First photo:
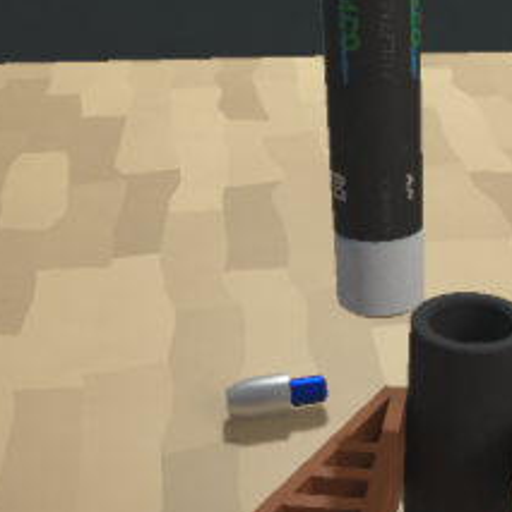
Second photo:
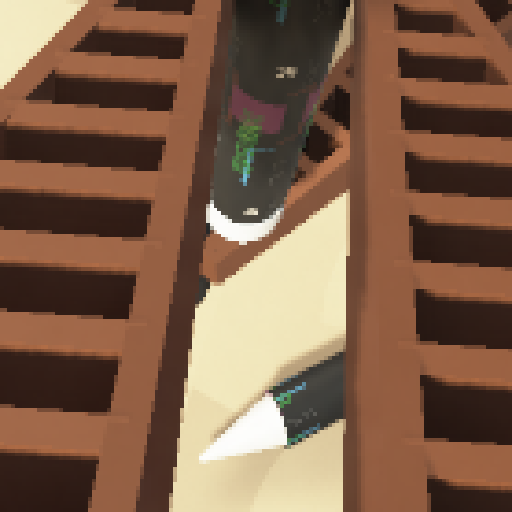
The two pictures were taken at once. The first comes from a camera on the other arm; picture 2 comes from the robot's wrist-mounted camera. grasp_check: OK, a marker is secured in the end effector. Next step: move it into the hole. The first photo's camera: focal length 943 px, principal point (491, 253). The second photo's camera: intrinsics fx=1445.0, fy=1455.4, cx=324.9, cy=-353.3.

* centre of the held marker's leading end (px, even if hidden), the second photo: (243, 200)
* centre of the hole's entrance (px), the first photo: (472, 319)
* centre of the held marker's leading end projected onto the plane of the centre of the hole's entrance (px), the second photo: (242, 209)
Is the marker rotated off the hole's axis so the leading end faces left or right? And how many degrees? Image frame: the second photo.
left, 1°
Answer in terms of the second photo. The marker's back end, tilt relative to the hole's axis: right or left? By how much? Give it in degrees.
right, 1°
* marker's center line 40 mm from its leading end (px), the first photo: (372, 52)
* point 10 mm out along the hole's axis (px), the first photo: (476, 266)
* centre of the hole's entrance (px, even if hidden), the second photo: (159, 178)
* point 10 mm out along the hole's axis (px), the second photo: (159, 158)
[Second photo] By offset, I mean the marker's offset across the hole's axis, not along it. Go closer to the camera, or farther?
Farther.
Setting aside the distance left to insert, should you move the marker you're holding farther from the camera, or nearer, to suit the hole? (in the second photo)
Farther
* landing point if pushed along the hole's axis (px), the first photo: (380, 327)
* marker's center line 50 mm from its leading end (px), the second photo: (264, 110)
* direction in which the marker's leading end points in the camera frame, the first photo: [-0.01, 0.92, 0.39]
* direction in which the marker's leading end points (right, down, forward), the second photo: [-0.11, 0.57, 0.82]
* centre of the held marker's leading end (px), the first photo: (381, 302)
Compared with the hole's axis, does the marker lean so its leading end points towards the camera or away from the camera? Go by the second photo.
away
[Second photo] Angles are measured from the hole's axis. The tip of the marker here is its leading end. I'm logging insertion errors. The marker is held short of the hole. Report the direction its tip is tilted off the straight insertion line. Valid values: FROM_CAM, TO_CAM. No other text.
FROM_CAM
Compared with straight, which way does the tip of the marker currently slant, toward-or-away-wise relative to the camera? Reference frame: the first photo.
Toward the camera
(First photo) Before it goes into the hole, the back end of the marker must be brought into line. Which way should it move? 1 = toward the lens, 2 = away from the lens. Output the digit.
1
